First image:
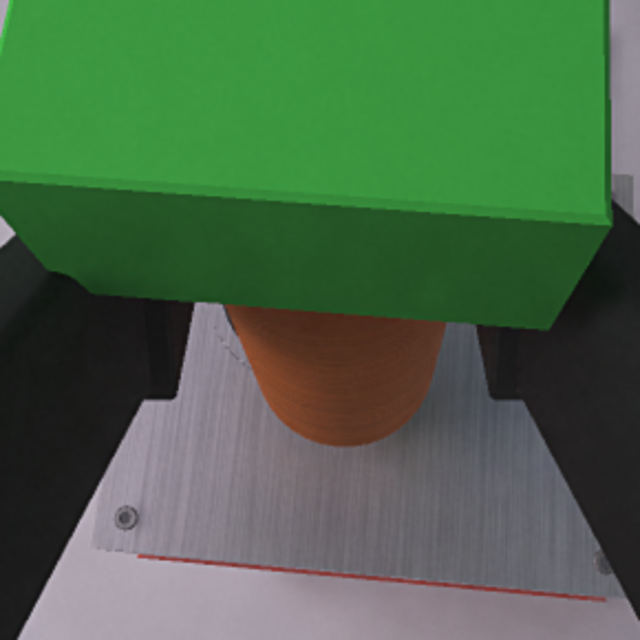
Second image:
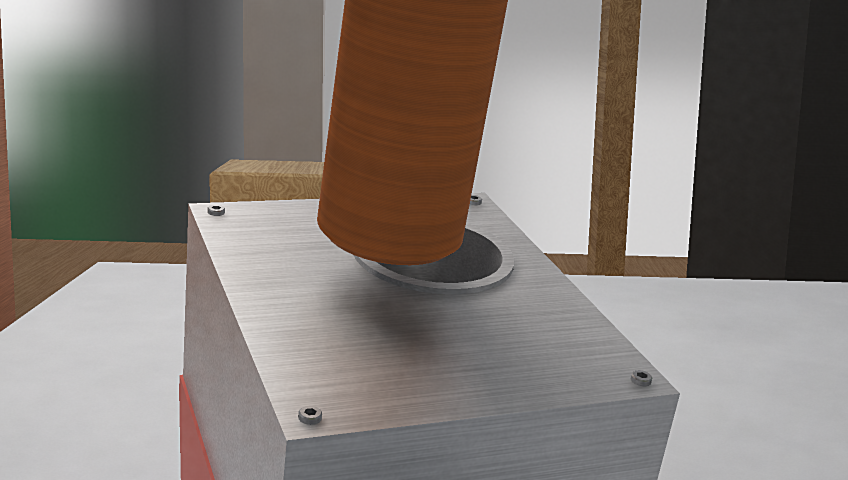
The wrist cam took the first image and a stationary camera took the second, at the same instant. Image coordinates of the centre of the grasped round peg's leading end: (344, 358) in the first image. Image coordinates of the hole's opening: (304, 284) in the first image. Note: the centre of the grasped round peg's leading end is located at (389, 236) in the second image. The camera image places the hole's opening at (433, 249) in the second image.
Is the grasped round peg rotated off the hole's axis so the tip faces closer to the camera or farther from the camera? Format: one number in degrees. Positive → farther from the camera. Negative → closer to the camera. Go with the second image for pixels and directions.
-1

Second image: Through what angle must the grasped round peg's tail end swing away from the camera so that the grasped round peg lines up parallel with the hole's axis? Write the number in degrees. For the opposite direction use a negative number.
-1

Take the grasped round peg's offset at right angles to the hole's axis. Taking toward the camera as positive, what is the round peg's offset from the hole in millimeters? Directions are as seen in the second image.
14 mm

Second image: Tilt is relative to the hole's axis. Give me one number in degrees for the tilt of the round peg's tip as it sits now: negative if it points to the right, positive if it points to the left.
+2°

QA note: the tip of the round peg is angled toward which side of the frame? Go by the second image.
Left

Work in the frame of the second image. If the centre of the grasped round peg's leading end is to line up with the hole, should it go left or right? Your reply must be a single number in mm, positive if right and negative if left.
+10

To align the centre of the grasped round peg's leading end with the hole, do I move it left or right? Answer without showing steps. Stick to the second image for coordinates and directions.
right
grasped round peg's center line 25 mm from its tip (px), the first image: (342, 321)
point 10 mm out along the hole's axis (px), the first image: (302, 270)
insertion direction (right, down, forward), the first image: [0.02, 0.36, 0.93]
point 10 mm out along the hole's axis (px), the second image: (439, 210)
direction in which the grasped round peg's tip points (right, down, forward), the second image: [-0.16, 0.90, 0.41]
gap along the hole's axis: 9 mm
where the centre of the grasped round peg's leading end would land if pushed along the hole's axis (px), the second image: (384, 271)
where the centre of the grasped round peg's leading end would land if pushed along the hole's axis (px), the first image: (345, 366)

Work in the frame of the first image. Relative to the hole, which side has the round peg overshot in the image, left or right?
Right

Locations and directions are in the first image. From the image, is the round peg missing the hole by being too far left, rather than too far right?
No
